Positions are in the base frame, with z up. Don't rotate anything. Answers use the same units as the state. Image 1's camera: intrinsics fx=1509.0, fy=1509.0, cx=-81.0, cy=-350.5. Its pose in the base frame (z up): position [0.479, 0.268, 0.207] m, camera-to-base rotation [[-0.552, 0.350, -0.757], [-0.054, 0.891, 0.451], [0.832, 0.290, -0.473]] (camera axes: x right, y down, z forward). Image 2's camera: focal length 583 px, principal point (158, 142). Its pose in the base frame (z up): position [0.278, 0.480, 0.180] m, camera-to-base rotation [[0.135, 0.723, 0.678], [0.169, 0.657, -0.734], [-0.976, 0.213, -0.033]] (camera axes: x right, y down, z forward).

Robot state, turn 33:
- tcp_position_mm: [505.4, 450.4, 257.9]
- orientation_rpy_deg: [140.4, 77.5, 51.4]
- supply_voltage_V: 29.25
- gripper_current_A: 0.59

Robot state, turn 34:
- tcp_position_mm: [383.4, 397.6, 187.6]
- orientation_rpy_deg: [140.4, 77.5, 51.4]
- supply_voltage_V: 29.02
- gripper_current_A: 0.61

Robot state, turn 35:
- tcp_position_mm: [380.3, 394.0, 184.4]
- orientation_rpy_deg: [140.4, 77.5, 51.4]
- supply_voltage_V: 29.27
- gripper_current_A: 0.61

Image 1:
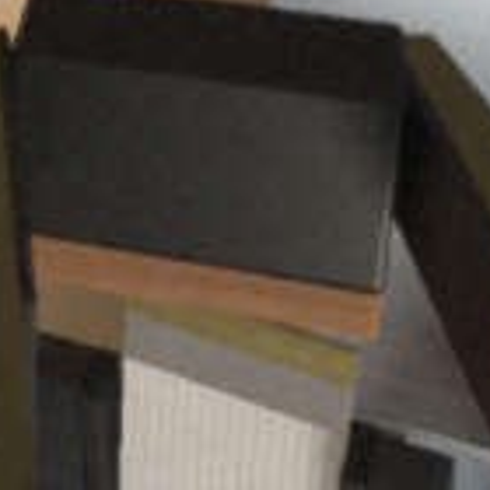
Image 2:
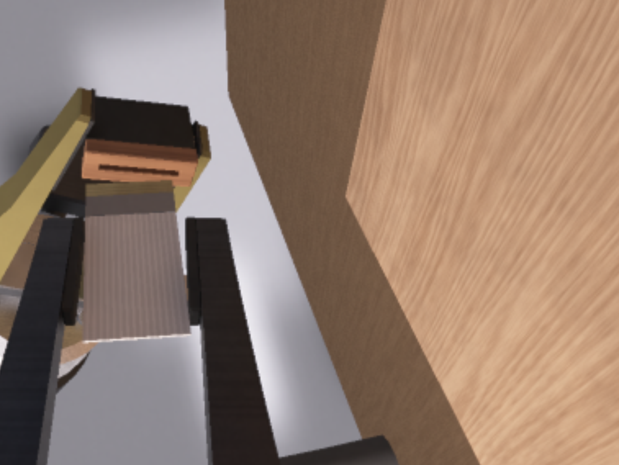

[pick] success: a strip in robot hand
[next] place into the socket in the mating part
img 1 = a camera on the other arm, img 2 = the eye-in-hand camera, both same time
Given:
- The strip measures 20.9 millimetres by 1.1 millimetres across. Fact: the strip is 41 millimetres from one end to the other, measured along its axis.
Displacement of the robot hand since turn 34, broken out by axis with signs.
[-3.1, -3.6, -3.2]

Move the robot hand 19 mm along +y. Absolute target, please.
[380.3, 413.0, 184.4]
